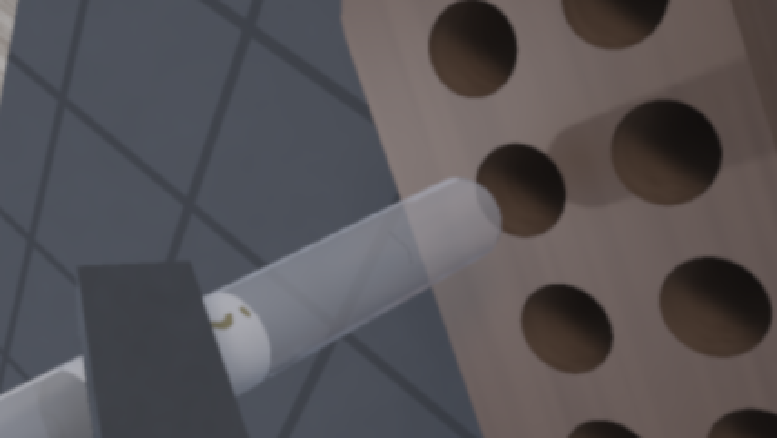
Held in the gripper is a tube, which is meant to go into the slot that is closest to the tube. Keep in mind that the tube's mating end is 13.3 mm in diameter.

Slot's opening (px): [519, 191]
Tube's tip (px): [465, 217]
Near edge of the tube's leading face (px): [495, 201]
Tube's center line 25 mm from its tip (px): [369, 267]
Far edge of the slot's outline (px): [481, 210]
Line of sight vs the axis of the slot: 34.0°
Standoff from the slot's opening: 15.0 mm
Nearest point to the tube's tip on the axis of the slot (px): [467, 218]
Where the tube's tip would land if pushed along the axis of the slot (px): [517, 190]
